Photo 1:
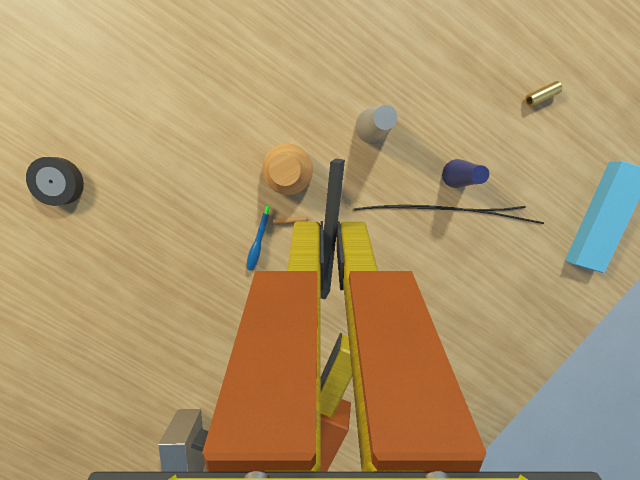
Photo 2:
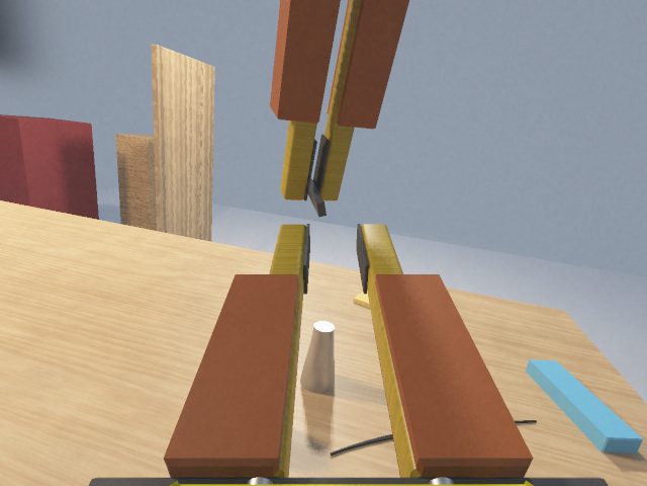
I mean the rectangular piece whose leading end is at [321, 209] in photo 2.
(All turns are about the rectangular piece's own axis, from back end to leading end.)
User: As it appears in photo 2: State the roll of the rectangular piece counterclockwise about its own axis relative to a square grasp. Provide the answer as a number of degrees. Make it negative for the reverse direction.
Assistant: 18

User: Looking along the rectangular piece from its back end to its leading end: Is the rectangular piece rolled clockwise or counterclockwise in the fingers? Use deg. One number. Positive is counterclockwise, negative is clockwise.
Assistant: -18

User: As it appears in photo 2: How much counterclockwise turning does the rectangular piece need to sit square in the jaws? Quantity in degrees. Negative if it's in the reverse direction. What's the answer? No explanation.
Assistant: -18

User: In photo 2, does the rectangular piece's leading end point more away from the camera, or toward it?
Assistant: toward

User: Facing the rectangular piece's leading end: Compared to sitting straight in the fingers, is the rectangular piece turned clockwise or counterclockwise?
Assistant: counterclockwise

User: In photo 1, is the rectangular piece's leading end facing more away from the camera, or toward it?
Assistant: away
